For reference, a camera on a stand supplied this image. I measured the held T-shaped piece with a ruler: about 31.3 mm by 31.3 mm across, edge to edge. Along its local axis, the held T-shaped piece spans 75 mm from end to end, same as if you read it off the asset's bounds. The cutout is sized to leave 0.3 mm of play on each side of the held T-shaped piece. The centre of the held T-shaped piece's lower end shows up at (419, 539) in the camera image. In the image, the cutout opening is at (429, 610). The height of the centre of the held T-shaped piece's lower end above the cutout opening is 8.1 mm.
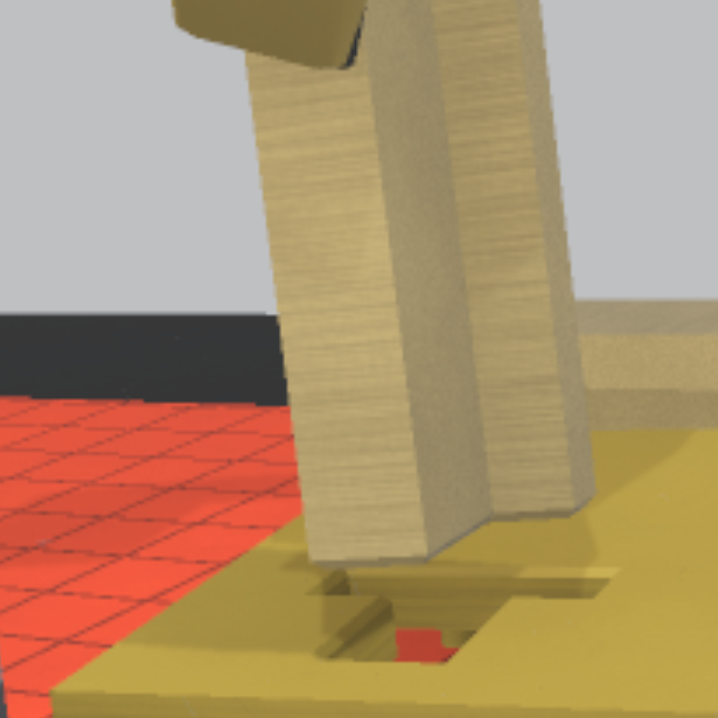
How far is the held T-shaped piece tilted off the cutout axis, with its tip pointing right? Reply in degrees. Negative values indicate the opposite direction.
+1
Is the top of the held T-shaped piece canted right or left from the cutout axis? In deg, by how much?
left, 1°
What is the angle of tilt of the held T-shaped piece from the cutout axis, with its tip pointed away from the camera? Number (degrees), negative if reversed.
-5
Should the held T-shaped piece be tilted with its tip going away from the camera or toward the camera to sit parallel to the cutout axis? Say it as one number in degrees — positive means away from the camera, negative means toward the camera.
+5
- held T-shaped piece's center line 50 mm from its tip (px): (362, 75)
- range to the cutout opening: 25.8 cm
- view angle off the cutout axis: 73°
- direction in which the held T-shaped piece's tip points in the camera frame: [0.13, 0.99, 0.10]
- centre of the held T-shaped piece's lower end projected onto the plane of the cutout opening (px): (427, 610)
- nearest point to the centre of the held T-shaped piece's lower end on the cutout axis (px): (422, 539)
